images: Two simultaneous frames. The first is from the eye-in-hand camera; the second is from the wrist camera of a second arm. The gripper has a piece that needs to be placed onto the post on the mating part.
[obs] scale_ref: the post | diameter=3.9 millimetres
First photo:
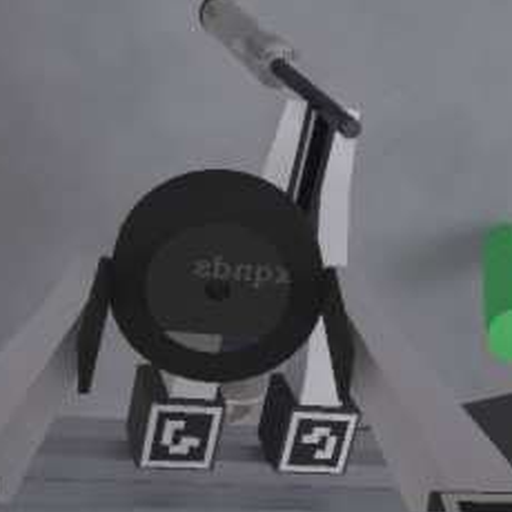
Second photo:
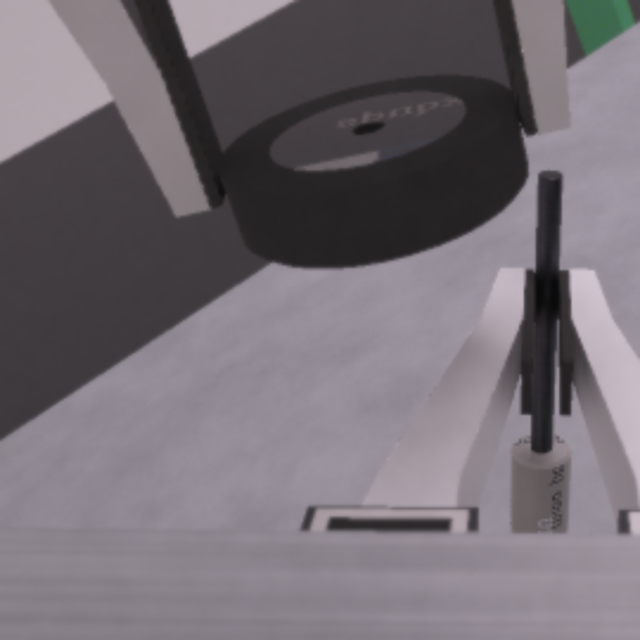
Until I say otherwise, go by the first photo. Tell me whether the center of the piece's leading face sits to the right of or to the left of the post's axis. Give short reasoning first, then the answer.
Leading end at [217, 265], post at [351, 129]
Gap along the axis ≈ 5.7 mm
Pushed straight on, it lands at [211, 252]
Its miss has a component of 140.8 px to the left
Scale that way ≈ 5.35 px/mm
Offset = 140.8 / 5.35 = 26.3 mm
Final answer: left

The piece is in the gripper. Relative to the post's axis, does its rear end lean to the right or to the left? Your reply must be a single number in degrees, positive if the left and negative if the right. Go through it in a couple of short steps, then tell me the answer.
Leading end at [217, 265]
10 mm back along its center line: [217, 290]
If it were straight, that would be at [230, 289]
The difference has a component of 12.5 px to the left
At about 5.87 px/mm, that's 12.5 / 5.87 = 2.1 mm
Its rear end leans asin(2.1 / 10) = 12° that way, so its leading end points to the right
Final answer: 12

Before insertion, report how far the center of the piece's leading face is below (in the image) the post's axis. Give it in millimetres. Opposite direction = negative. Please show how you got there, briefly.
Leading end at [217, 265], post at [351, 129]
Gap along the axis ≈ 5.7 mm
Pushed straight on, it lands at [211, 252]
Its miss has a component of 109.4 px toward the bottom of the picture
Scale that way ≈ 5.19 px/mm
Offset = 109.4 / 5.19 = 21.1 mm
Final answer: 21.1
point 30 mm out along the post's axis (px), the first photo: [415, 184]
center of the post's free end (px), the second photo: [550, 173]
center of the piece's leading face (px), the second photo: [388, 199]
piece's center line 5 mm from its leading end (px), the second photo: [378, 163]
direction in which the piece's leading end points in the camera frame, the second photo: [0.16, 0.87, 0.46]
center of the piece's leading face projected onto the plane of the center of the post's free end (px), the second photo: [389, 241]

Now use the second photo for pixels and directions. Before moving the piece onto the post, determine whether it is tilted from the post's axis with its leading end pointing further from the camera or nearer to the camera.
further

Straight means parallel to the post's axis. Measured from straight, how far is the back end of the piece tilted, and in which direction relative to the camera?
2°, toward the camera
